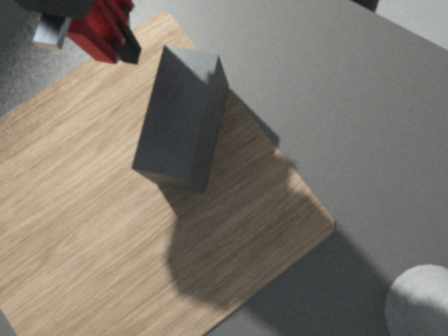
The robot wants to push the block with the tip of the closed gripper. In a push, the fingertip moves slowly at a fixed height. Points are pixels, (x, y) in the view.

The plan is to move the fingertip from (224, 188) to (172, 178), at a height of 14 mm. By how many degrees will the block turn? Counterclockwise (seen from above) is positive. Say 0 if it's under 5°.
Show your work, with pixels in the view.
In the view, it goes mostly left.
The center of mass is at (185, 123). Projected to the push's height, it's at (190, 130).
The push's line passes below the center of mass.
Pushing left, below the center of mass, turns it clockwise.
Answer: -33
